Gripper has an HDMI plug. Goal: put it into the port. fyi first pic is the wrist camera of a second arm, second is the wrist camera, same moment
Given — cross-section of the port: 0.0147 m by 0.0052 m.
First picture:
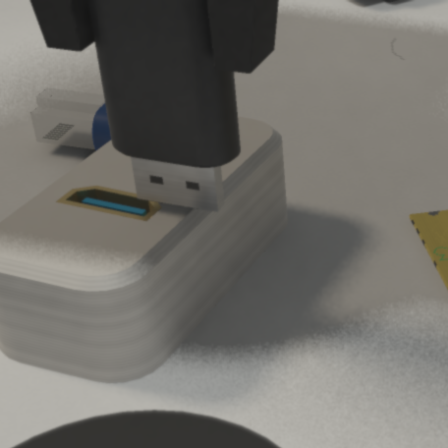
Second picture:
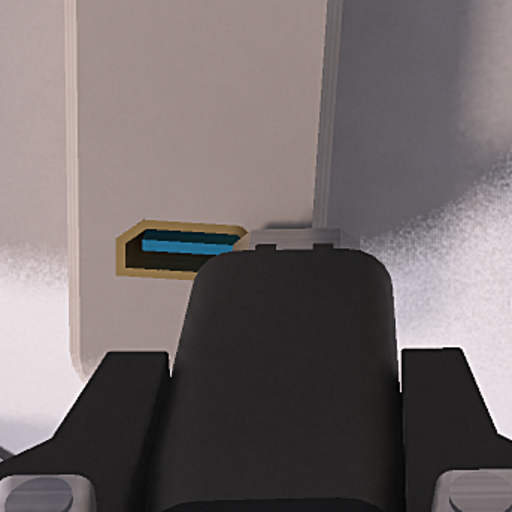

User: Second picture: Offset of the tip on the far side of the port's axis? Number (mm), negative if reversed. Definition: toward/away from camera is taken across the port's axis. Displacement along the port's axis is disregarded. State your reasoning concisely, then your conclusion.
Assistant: The second picture: tip at [296, 245], port at [191, 251]
The first picture: tip at [183, 199], port at [113, 201]
Let g be the gap along the axis, d the offset away from the second picture's camera, and s the offset to the right in the second picture
s ≈ 11.5 mm
In the second picture it looks -3.4 mm out along the axis: 0.51 g + 0.86 d - 0.07 s = -3.4
In the first picture it looks -1.1 mm out along the axis: 0.88 g - 0.34 d - 0.33 s = -1.1
Solving: g = 1.5 mm, d = -3.9 mm
Answer: -3.9
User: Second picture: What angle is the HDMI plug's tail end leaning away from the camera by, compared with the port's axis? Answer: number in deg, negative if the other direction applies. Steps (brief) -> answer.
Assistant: If it were straight, the HDMI plug would be seen about 30° from end-on
It's seen about 29° from end-on
Its tail end leans 30 - 29 = 1° nearer to the camera, so its tip points further from the camera
Answer: -1
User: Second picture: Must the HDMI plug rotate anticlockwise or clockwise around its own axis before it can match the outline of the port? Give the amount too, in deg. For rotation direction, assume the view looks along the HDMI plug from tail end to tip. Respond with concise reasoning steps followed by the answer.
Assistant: Across its tip, its midline runs from [233, 246] to [359, 244]
Matched to the port, that would run from [233, 242] to [359, 249]
So it's rolled about 5° anticlockwise
Answer: clockwise, 5 degrees
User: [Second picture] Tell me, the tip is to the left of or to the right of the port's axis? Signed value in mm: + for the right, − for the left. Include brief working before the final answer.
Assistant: Tip at [296, 245], port at [191, 251]
Gap along the axis ≈ 1.5 mm
Pushed straight in, it lands at [297, 239]
Its miss has a component of 102.1 px to the right
Scale that way ≈ 8.92 px/mm
Offset = 102.1 / 8.92 = 11.4 mm
Answer: 11.4
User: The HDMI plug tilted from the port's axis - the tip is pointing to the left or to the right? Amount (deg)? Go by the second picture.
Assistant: left, 1 degree
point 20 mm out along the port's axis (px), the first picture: [91, 86]
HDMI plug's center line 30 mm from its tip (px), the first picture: [160, 18]
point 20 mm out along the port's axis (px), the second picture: [162, 356]
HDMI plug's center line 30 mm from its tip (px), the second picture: [282, 417]
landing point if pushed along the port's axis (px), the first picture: [184, 208]
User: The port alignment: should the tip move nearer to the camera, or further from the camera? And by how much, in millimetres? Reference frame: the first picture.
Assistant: further, 4.8 mm
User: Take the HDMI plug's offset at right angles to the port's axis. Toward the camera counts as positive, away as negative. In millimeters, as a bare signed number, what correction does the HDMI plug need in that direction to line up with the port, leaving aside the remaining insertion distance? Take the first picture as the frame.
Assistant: -4.8
